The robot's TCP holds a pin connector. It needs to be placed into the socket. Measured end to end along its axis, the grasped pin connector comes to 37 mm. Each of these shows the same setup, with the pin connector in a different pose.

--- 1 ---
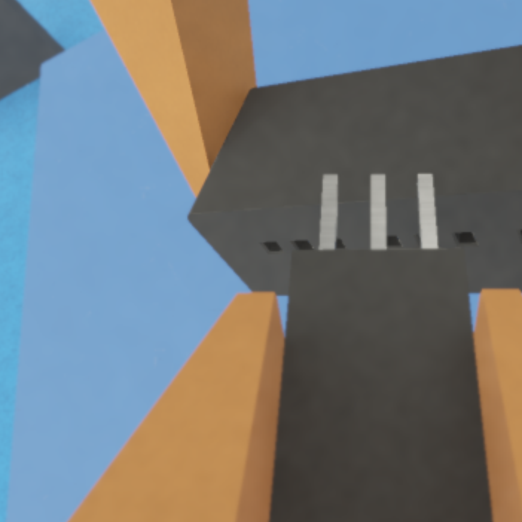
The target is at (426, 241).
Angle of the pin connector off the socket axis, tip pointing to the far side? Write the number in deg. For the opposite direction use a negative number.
3
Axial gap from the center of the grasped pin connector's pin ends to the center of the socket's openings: 3.3 mm

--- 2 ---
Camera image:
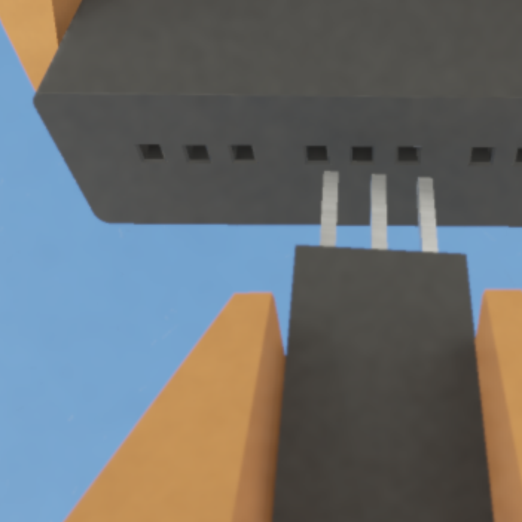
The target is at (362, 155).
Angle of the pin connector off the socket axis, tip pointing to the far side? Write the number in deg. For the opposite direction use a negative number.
-1
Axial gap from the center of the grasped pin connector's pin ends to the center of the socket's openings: 3.6 mm

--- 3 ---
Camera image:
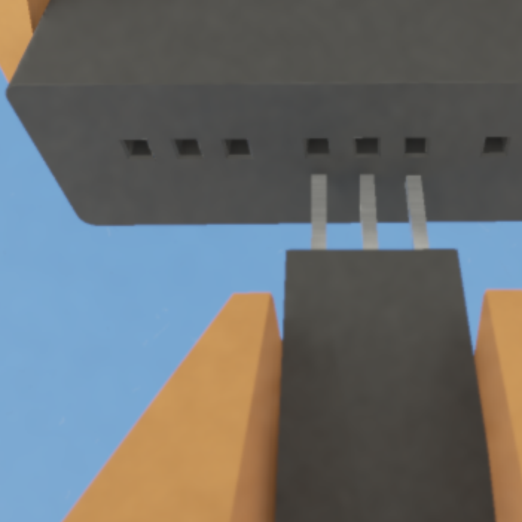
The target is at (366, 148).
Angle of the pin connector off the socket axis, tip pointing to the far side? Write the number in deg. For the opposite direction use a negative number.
0
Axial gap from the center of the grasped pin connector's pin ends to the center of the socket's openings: 0.4 mm

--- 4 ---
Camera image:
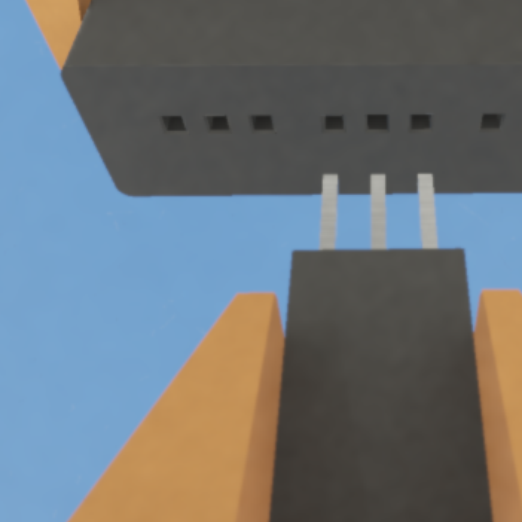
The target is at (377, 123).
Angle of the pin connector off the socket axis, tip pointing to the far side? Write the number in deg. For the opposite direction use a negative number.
0
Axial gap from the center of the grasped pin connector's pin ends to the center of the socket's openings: 8.7 mm

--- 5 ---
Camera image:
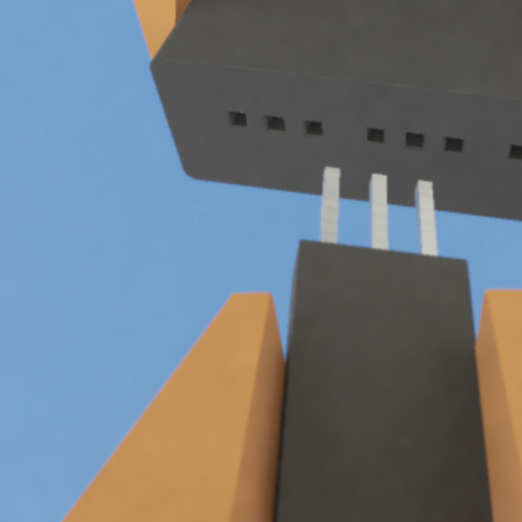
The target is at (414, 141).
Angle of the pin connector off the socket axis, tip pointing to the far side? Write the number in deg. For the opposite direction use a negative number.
-1
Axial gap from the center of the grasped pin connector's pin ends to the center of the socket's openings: 13.7 mm

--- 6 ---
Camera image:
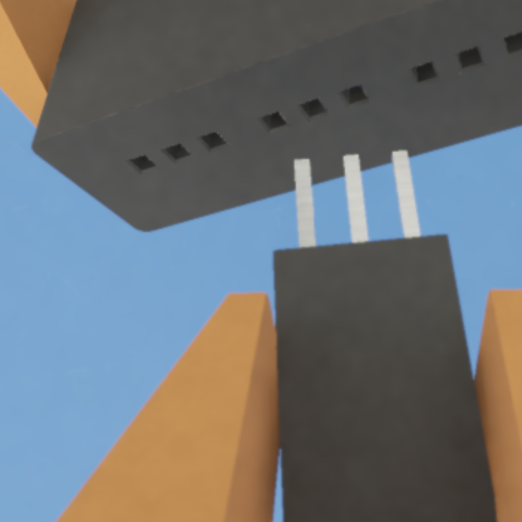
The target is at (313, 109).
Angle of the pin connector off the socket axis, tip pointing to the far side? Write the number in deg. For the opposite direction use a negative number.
-4
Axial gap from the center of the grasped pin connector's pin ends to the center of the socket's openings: 8.9 mm

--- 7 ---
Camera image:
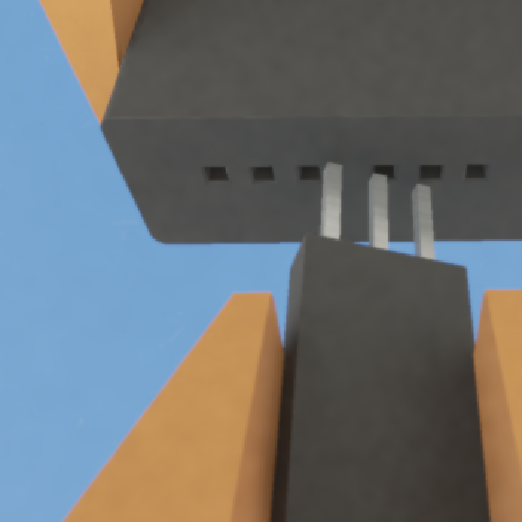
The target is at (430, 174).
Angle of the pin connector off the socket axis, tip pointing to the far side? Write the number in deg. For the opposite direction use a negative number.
0
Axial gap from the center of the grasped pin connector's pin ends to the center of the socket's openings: 1.2 mm

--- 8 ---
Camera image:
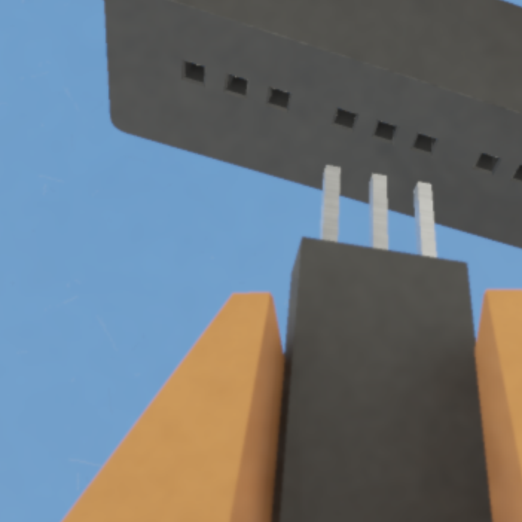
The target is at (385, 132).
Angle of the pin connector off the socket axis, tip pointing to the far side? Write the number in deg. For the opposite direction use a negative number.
-5
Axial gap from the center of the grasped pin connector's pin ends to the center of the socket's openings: 11.1 mm
